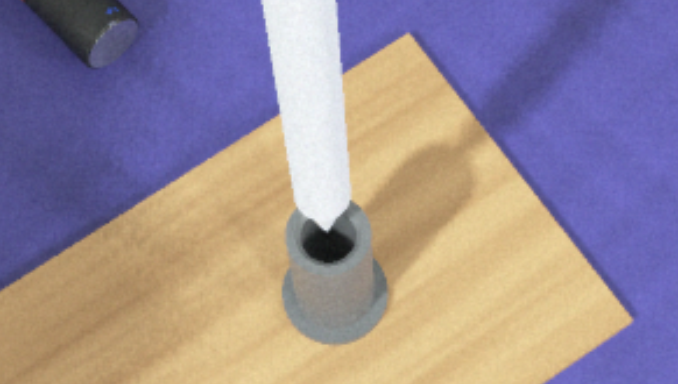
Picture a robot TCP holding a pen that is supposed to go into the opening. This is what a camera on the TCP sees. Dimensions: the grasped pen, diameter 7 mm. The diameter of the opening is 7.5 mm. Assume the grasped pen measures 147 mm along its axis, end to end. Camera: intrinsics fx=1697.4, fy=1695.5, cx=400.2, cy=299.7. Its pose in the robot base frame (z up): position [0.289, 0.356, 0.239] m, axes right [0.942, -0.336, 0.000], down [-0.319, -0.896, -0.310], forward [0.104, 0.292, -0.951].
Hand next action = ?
It's lined up and straight, so guide it straight in.

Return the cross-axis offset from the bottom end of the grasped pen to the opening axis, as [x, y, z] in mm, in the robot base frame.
[0.1, 0.0, 0.0]

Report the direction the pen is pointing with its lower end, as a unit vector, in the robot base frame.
[0.00, 0.00, -1.00]

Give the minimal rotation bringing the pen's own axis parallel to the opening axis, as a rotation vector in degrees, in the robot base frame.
[0, 0, 0]
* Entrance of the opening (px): (328, 234)
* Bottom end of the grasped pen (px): (326, 228)
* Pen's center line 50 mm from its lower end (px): (306, 58)
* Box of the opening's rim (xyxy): [300, 208, 356, 261]
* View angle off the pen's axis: 21°
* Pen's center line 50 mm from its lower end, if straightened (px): (306, 58)
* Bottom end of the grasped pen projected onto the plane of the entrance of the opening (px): (327, 235)
